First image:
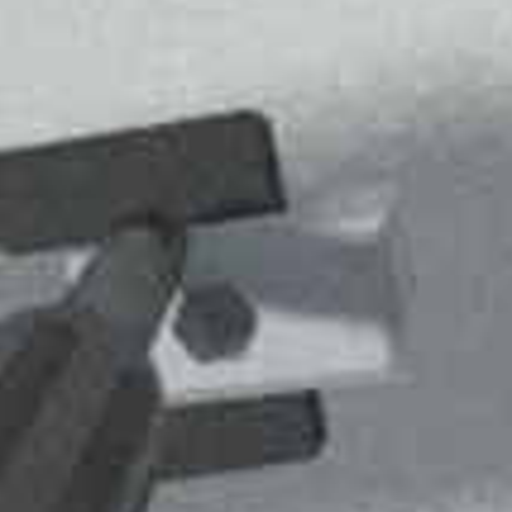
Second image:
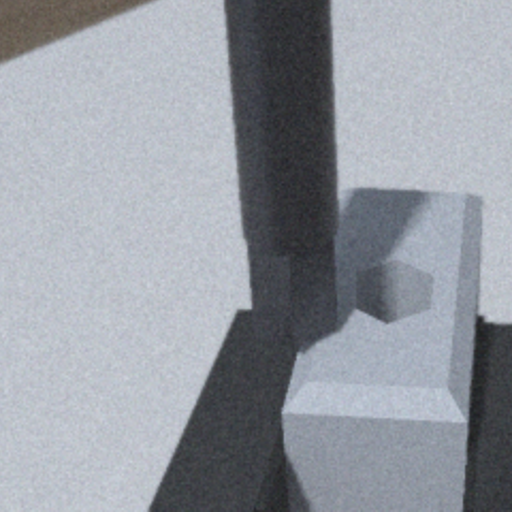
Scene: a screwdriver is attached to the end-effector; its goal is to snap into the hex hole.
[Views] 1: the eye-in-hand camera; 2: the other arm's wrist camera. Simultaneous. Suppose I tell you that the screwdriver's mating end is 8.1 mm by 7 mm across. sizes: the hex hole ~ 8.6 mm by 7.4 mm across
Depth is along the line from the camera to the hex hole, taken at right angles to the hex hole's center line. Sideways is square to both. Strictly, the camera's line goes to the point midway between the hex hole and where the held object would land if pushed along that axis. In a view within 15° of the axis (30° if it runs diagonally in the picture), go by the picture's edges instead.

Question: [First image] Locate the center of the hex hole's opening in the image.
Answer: (214, 323)
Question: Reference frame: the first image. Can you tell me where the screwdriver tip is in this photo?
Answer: (148, 247)
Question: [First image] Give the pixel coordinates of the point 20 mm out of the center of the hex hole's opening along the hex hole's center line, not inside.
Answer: (179, 388)
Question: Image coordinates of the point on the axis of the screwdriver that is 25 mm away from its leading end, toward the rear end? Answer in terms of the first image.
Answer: (111, 315)
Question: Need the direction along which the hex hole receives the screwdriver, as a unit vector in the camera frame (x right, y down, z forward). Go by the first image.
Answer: [0.22, -0.13, 0.97]
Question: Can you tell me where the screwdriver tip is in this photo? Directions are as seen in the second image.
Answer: (296, 320)
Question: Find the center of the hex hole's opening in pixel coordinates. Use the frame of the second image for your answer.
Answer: (392, 290)
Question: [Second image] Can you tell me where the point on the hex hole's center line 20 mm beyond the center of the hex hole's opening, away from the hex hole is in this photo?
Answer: (390, 106)
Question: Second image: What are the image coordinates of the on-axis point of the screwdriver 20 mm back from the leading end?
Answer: (285, 122)
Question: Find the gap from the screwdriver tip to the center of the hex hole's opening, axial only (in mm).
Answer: 0.3
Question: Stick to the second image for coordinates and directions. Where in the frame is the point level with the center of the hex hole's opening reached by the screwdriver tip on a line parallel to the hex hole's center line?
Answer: (296, 322)
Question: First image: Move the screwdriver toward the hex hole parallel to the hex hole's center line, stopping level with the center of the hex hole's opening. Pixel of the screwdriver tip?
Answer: (149, 246)
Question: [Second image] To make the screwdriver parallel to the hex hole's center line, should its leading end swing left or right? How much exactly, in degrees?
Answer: 0°
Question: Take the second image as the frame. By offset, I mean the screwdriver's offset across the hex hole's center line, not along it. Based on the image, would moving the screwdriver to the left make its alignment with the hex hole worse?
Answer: Yes
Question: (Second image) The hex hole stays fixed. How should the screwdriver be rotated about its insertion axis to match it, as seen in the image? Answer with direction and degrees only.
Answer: clockwise 9 degrees
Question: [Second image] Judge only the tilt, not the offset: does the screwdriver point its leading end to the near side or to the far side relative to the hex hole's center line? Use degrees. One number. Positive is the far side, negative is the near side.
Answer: -3
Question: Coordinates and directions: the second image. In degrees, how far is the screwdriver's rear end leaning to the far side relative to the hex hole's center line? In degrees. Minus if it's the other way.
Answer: 3
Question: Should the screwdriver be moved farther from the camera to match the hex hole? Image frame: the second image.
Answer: Yes
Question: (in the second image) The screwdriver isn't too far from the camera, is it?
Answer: No, it isn't.
